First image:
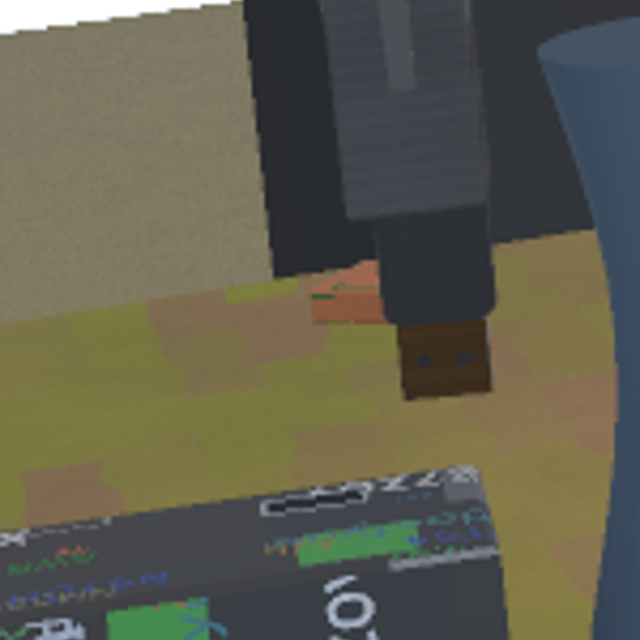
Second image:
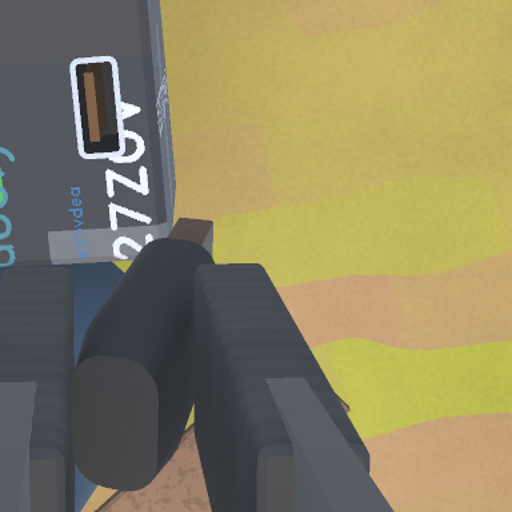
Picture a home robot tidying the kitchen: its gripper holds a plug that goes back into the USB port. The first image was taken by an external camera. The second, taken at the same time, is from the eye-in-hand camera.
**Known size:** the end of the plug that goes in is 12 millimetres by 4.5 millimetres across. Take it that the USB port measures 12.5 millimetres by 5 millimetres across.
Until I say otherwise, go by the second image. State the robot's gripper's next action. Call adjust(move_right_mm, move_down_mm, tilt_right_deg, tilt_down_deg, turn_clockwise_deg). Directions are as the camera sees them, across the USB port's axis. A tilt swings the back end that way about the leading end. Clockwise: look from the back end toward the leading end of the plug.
adjust(-13.5, -18.1, 10, -1, -6)
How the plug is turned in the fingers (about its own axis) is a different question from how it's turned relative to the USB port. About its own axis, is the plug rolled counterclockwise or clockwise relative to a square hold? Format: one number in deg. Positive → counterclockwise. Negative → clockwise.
-1.2
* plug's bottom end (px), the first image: (448,390)
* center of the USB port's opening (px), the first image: (314,501)
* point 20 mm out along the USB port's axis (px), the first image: (297,354)
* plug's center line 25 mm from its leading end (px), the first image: (431,220)
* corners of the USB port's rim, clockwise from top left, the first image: (266,503), (360,489), (362,500), (267,514)
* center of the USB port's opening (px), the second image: (97,108)
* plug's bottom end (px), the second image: (194,263)
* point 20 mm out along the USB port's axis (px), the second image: (79,139)
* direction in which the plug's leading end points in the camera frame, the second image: [0.30, -0.18, 0.94]
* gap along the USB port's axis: 9.2 mm
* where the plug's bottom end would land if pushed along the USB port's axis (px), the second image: (194,239)
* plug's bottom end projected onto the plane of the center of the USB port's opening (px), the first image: (455,456)
